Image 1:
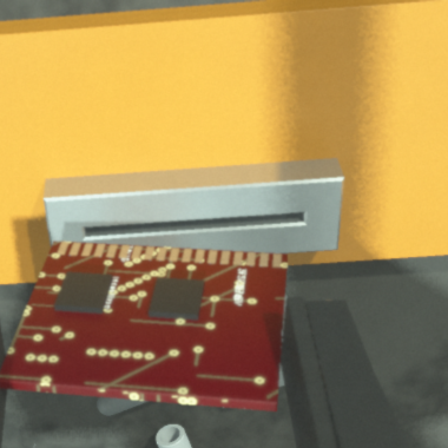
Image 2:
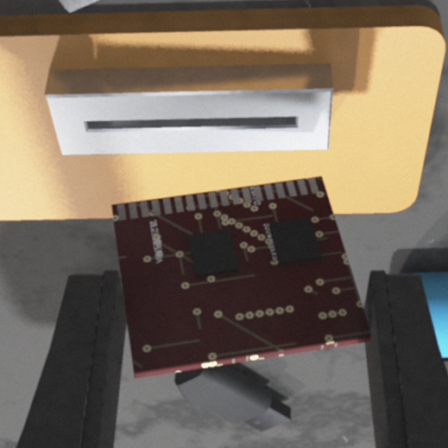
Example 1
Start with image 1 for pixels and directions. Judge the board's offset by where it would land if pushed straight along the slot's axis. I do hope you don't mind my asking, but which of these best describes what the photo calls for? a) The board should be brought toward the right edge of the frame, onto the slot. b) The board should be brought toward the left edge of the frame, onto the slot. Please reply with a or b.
a

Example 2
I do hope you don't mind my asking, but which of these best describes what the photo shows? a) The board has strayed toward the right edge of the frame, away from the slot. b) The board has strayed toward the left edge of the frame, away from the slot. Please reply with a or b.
b

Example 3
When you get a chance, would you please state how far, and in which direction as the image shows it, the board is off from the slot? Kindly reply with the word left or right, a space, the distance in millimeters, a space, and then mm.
left 5 mm

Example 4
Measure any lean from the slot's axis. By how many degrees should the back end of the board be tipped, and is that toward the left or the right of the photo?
10°, toward the right.

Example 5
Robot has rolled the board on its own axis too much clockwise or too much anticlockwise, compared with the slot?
clockwise

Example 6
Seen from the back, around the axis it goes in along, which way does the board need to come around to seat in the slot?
Counterclockwise

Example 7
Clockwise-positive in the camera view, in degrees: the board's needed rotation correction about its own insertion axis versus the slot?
-2°

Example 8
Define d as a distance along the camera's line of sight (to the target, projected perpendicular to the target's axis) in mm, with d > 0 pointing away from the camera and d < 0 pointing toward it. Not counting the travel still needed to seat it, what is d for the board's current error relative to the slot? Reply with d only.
-4

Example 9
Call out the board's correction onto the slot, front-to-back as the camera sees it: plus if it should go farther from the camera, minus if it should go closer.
+4 mm
